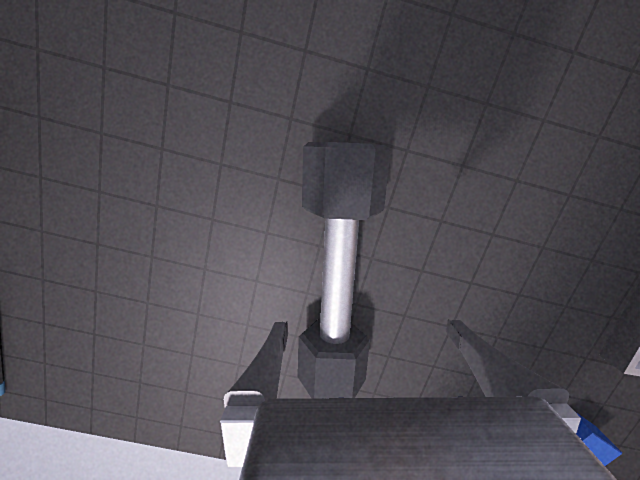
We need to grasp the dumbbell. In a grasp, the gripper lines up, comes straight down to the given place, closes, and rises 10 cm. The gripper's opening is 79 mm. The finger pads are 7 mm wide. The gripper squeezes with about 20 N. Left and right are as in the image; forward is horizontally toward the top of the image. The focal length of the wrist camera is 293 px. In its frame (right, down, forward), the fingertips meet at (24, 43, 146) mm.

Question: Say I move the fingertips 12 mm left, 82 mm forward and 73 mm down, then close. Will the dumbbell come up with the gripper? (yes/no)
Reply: no

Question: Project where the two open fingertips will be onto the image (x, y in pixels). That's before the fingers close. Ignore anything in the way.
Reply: (278, 154) and (398, 152)

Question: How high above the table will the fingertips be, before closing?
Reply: 28 mm

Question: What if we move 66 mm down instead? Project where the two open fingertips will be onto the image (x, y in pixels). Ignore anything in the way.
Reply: (297, 273) and (409, 272)

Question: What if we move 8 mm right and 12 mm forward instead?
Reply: (303, 306) and (465, 304)
